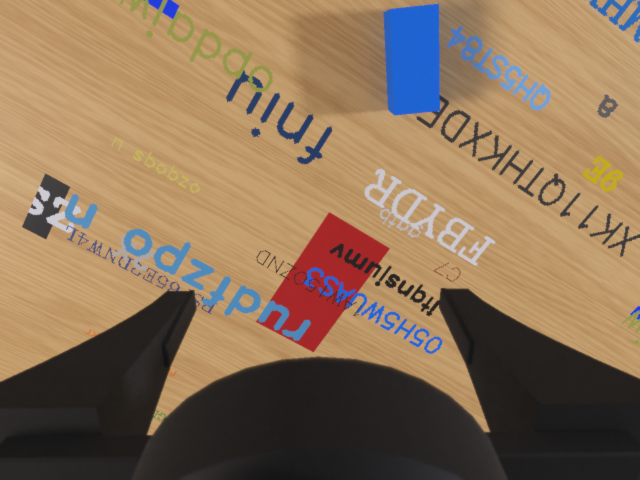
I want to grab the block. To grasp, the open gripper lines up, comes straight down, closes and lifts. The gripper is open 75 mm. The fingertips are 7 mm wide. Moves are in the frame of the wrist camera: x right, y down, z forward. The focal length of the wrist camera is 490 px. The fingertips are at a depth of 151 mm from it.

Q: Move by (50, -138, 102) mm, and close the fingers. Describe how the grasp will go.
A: It's held firmly, and lifts cleanly.
